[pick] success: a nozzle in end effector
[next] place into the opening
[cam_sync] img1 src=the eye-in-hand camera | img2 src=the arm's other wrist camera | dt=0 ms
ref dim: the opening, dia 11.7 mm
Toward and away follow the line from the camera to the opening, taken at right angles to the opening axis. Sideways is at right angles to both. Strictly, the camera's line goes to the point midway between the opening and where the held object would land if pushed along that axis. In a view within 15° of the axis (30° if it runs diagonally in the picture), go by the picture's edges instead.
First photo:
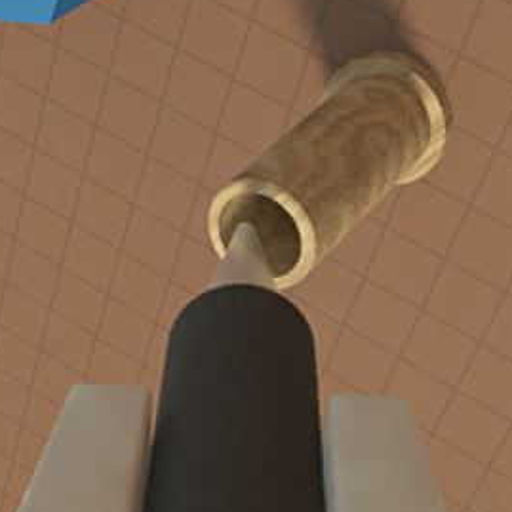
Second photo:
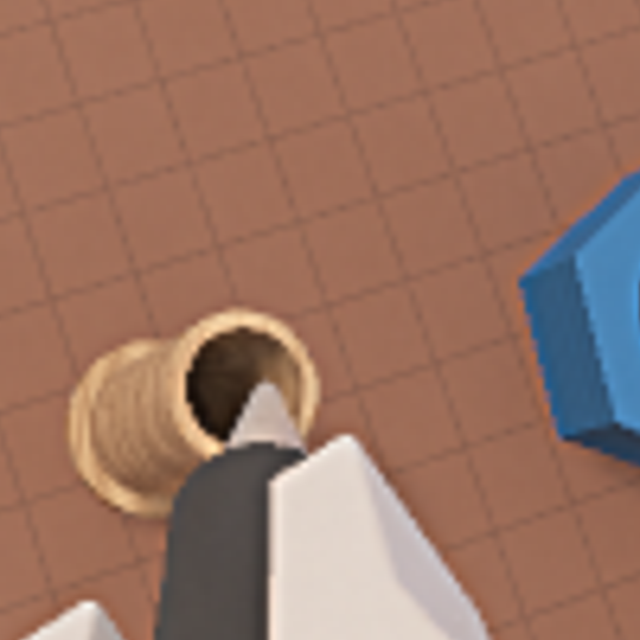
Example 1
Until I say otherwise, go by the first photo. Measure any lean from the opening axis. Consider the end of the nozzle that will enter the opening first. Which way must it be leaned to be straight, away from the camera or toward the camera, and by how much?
Toward the camera, 25°

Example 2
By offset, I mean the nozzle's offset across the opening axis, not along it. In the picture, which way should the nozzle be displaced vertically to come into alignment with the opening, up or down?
Down

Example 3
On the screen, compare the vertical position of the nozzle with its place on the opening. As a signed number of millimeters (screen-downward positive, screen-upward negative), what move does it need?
+1.6 mm

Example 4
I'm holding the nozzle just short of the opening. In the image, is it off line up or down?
up
